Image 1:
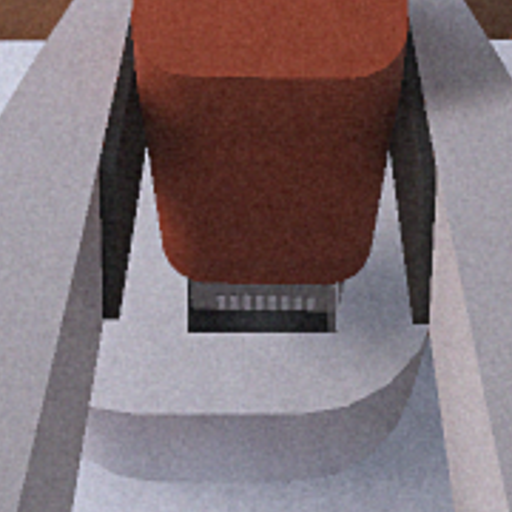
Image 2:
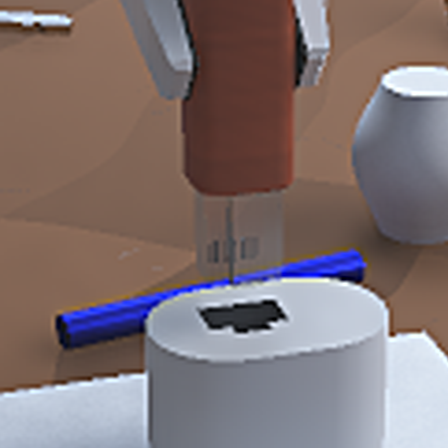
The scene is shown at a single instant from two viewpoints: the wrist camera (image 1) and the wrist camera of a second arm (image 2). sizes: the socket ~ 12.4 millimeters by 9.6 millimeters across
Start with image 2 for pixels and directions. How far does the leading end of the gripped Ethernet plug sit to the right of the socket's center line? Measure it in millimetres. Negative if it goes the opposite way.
-0.6
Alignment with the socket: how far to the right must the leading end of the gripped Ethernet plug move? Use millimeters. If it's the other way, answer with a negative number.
0.6
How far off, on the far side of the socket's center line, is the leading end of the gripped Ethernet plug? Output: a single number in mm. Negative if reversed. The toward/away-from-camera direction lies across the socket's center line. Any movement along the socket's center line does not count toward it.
0.5
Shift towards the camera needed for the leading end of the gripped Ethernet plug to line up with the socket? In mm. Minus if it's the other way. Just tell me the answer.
0.5
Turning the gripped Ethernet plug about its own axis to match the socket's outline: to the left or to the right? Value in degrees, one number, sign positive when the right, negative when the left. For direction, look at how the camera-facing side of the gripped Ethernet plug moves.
1
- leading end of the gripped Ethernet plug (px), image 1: (266, 270)
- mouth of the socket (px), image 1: (261, 288)
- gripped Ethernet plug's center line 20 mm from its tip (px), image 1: (267, 177)
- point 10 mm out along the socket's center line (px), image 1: (261, 248)
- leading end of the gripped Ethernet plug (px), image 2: (238, 272)
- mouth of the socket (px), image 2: (242, 314)
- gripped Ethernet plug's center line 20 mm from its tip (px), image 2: (238, 147)
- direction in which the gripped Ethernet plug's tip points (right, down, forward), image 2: [-0.03, 0.88, 0.48]
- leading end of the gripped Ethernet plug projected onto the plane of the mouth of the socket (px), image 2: (238, 312)
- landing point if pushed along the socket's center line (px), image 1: (266, 296)
